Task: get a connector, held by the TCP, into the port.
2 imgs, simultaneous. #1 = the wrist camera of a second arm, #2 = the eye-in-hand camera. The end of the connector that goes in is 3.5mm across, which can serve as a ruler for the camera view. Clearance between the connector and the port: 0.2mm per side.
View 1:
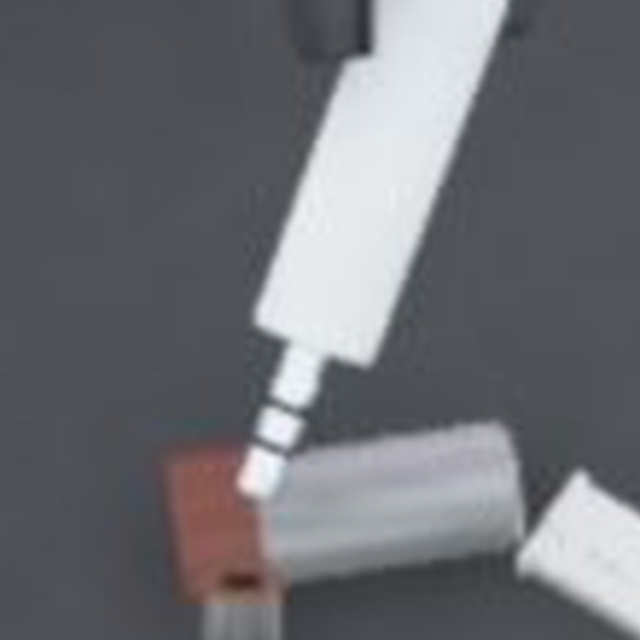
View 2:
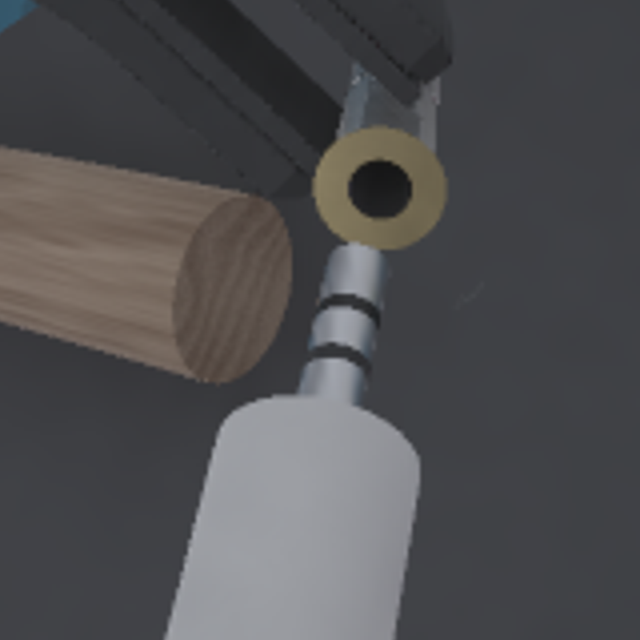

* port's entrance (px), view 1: (242, 582)
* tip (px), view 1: (255, 496)
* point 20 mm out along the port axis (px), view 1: (239, 365)
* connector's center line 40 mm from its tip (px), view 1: (426, 31)
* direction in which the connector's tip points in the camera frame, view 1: [-0.34, 0.89, 0.30]
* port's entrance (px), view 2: (380, 189)
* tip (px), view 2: (360, 259)
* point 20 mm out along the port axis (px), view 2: (360, 337)
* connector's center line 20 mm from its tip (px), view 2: (297, 560)
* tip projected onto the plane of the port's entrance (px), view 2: (368, 205)
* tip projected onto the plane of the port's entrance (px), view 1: (256, 581)
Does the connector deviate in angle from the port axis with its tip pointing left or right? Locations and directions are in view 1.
left
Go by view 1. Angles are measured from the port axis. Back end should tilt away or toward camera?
toward
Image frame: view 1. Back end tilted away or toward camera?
away
